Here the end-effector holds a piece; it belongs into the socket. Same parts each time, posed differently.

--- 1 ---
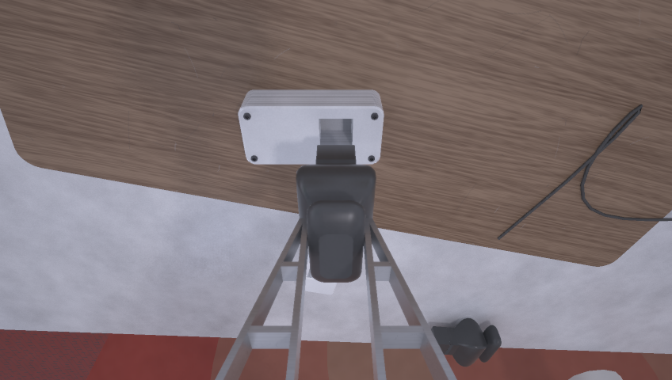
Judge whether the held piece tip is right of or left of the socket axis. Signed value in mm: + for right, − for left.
0

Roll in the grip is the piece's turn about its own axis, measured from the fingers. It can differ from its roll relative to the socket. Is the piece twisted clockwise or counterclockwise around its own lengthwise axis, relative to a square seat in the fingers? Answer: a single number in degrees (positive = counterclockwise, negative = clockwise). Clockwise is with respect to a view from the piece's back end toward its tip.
0

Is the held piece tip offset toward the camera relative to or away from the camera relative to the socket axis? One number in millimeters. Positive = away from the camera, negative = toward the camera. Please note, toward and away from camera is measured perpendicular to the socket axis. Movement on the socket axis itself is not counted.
0

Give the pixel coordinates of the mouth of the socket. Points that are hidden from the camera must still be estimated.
[336, 133]

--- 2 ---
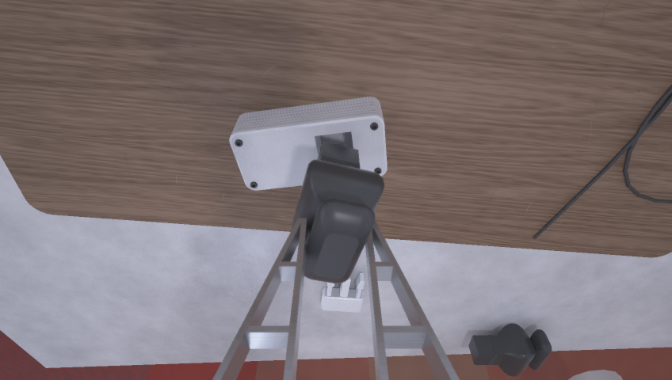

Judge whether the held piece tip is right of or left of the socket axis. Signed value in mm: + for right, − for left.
0

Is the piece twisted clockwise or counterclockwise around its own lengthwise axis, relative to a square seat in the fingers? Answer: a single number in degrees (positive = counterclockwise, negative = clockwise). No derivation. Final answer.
-15

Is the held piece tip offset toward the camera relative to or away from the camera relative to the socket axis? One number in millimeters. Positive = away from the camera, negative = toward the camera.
2

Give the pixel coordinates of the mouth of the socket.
[335, 149]

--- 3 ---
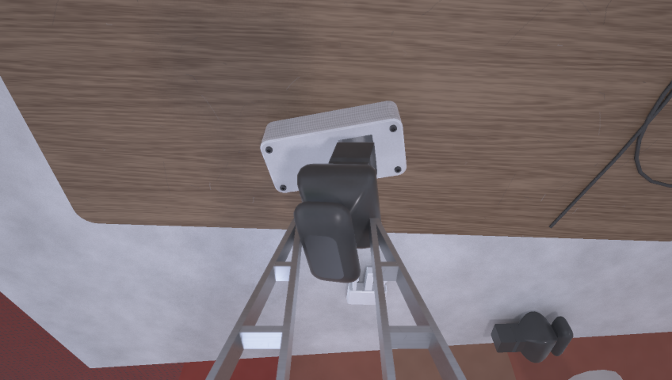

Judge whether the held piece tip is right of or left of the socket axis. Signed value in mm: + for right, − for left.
0

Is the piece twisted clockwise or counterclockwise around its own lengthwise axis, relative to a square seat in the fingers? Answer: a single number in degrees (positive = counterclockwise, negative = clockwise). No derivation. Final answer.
9

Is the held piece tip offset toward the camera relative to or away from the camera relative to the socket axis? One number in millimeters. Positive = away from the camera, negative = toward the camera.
-11

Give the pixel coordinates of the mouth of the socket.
[357, 151]

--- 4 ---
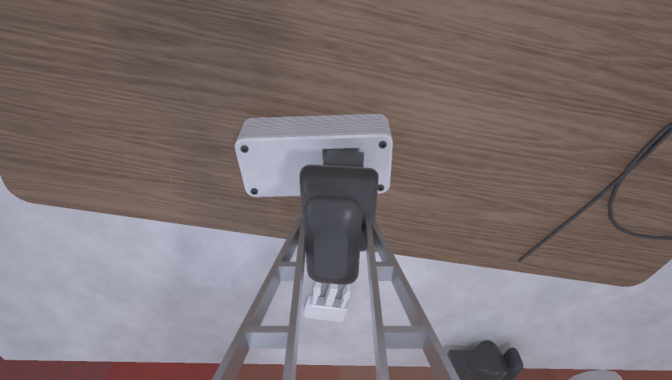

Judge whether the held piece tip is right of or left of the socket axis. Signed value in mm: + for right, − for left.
2

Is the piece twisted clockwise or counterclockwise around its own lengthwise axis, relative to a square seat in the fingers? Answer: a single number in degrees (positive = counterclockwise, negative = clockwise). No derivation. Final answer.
0

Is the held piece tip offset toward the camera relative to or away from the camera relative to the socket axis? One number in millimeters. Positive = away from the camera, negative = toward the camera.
0

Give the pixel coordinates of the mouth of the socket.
[341, 163]

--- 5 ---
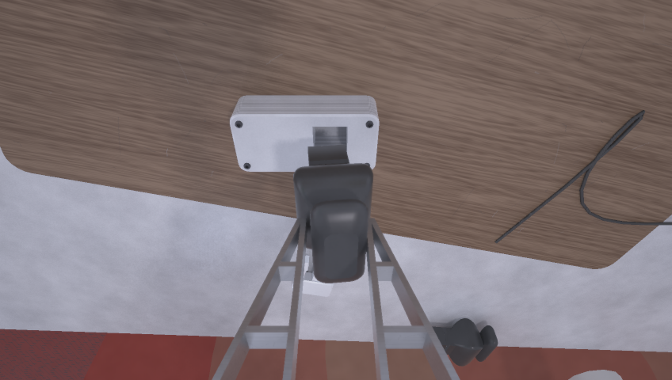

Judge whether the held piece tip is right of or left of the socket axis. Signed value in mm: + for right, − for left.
-2

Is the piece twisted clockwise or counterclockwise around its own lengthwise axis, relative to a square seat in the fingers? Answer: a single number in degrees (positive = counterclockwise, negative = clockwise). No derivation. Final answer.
0

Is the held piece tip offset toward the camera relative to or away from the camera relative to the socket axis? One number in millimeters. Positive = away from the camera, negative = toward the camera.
-1

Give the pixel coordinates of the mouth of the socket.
[330, 141]

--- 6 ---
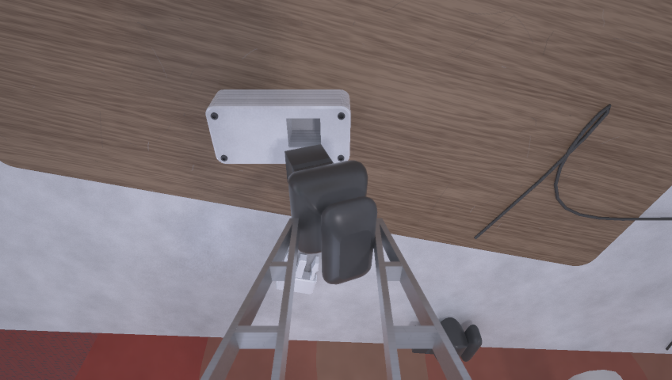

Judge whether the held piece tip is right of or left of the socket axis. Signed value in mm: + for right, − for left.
2

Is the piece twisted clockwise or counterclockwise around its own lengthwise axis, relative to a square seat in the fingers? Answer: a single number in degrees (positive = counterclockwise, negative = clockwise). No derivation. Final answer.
-1

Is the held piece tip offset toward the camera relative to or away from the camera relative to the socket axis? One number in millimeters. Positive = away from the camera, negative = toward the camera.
-1

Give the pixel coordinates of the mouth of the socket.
[304, 133]

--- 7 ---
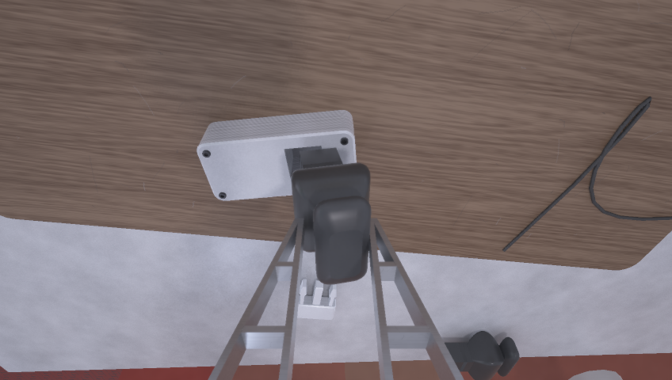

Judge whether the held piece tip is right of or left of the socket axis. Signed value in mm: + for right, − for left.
7

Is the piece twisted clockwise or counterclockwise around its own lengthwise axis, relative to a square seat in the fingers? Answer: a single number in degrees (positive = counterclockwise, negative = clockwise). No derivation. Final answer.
0

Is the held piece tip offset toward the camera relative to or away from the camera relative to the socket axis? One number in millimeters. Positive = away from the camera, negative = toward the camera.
-1

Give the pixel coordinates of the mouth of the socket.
[305, 162]

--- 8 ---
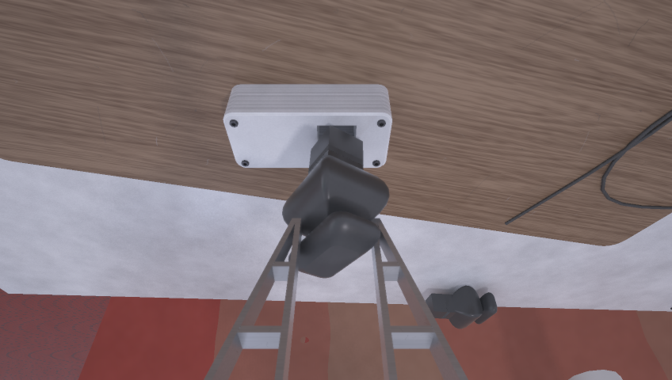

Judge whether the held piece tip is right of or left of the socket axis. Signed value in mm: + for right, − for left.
0

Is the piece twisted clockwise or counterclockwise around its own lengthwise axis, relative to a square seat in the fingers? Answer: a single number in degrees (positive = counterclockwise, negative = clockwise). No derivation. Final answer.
-32

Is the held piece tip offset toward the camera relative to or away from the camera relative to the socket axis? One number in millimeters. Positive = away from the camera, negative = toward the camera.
0

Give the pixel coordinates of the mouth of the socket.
[336, 139]
